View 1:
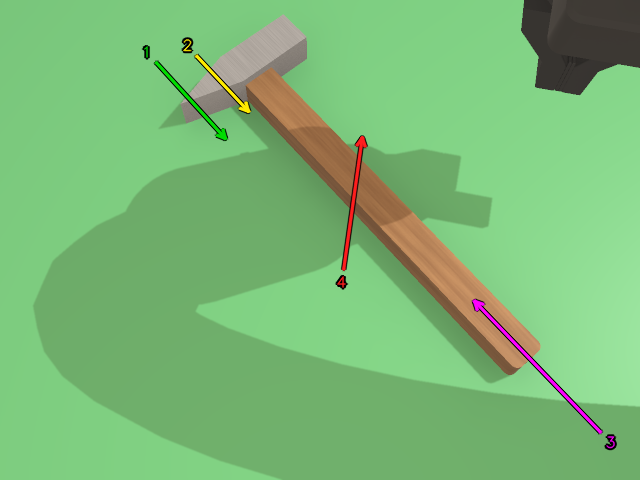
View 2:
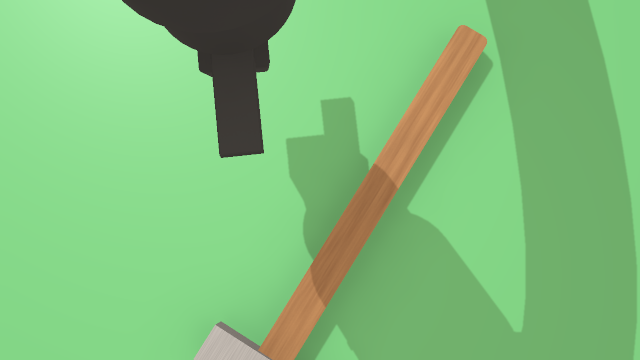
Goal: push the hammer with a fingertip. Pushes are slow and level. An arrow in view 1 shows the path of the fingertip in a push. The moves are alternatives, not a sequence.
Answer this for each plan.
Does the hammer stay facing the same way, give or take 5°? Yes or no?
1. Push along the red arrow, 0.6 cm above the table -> No
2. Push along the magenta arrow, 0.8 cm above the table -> Yes
